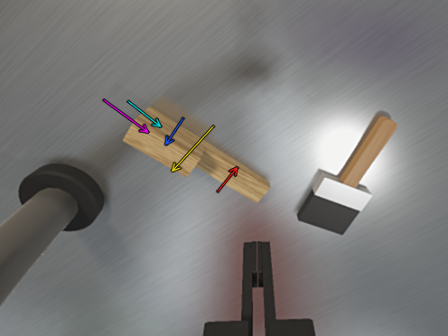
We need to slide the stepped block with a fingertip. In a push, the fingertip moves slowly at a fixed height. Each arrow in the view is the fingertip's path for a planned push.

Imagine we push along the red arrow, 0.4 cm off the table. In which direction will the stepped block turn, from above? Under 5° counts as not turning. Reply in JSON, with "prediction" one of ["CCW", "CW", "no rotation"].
{"prediction": "CCW"}
